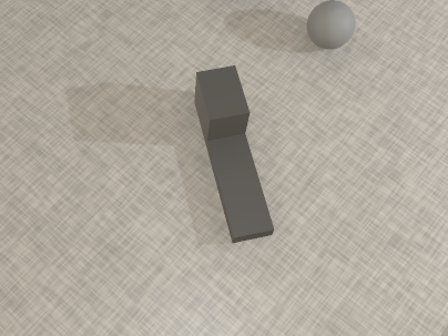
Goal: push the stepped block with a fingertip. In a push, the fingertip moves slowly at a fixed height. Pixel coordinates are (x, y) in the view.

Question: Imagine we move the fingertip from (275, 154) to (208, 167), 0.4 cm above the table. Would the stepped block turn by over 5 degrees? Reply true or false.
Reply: true
